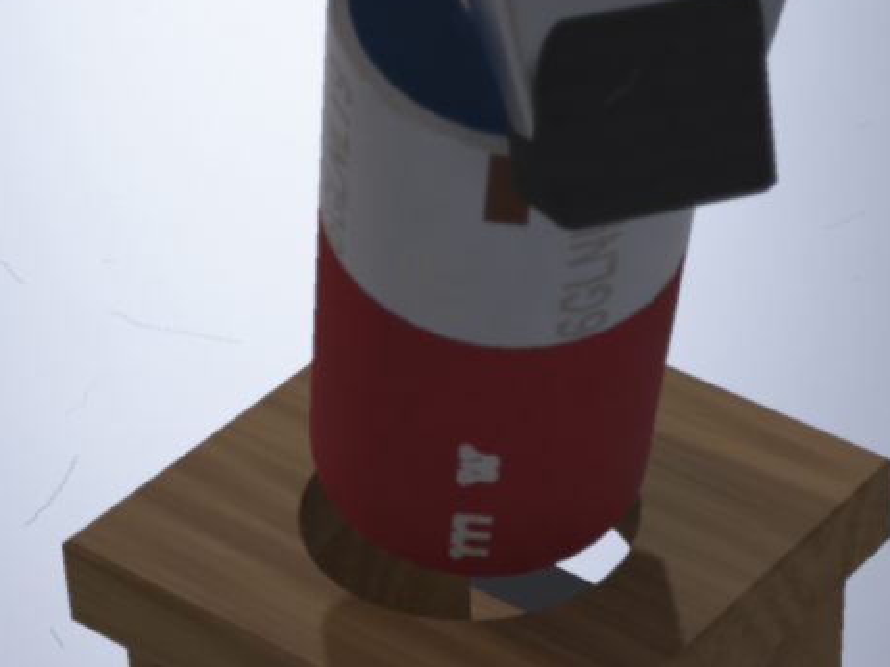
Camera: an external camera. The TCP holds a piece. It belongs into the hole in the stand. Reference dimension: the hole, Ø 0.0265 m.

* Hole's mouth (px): (469, 508)
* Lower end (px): (479, 435)
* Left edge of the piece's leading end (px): (309, 433)
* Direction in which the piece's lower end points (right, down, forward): [-0.09, 0.58, 0.81]
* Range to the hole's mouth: 25.4 cm
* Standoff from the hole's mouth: 5.8 mm
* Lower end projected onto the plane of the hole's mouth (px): (482, 495)
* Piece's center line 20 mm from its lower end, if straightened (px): (471, 216)
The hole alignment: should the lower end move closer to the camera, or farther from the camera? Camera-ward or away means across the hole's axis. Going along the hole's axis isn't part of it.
Closer
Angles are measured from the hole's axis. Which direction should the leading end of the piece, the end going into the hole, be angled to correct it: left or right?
right
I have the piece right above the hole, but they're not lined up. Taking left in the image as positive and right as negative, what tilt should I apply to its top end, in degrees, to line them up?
5°
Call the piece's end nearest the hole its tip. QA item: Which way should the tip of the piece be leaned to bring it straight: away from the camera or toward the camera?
The tip should be leaned 19° toward the camera.
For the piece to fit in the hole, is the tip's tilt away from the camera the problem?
Yes
